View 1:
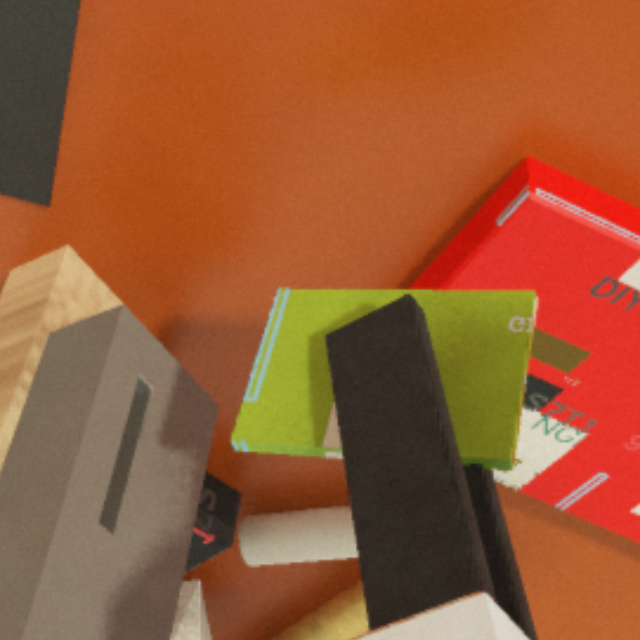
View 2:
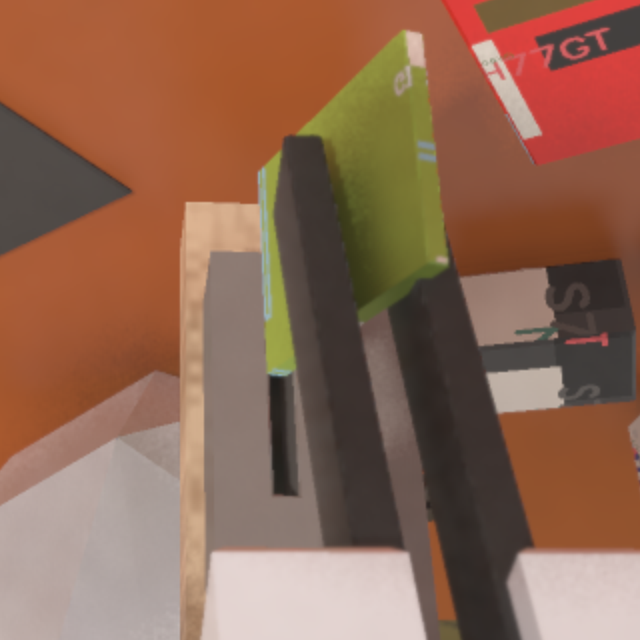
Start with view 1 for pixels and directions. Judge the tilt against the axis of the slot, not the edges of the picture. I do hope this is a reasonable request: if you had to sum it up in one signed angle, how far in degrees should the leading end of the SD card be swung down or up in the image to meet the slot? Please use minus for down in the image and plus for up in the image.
-19°
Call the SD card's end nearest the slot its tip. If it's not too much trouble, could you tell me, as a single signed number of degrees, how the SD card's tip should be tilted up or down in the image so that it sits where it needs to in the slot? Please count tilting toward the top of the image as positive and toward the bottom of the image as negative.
-19°
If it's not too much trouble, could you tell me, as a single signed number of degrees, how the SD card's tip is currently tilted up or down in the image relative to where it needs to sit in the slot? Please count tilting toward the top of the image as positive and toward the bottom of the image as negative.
+19°
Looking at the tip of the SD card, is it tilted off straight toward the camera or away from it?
Toward
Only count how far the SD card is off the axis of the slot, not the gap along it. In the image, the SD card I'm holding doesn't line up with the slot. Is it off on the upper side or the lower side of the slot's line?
upper
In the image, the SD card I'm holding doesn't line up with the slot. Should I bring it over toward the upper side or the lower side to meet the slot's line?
lower
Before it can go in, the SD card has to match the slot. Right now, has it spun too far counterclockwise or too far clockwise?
counterclockwise
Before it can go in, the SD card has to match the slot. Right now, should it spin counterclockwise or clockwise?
clockwise
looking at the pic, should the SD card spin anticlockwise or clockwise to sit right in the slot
clockwise
